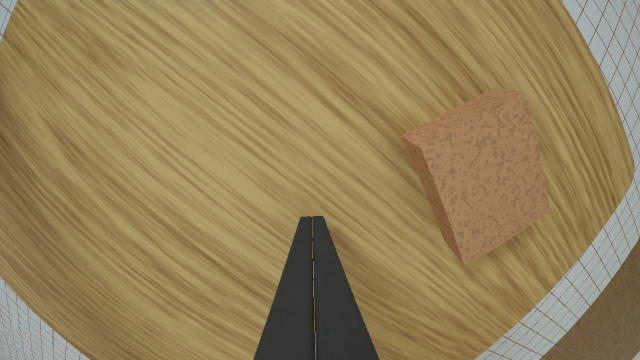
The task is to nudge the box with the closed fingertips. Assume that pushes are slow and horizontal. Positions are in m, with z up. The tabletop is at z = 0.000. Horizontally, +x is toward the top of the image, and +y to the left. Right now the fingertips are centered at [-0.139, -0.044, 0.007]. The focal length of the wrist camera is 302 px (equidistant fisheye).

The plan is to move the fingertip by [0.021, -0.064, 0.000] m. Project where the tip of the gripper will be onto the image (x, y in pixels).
[445, 183]

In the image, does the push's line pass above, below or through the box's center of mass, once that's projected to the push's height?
Through it

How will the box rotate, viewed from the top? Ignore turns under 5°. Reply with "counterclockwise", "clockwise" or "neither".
neither
